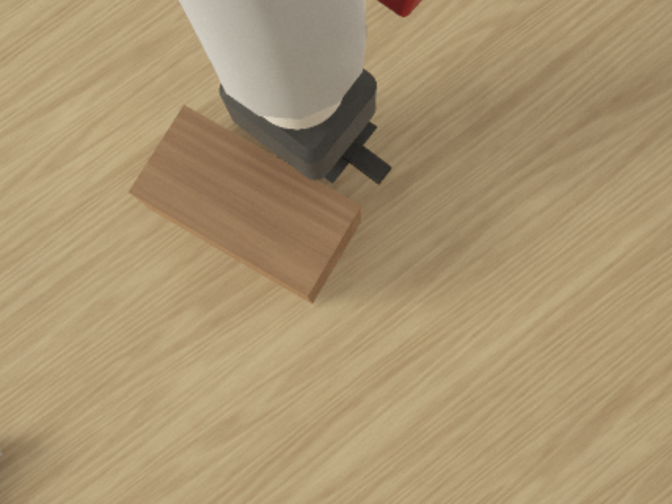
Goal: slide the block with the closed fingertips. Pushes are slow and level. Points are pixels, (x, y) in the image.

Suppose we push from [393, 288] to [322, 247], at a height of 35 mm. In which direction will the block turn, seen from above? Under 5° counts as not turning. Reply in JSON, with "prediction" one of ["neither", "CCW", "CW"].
{"prediction": "neither"}
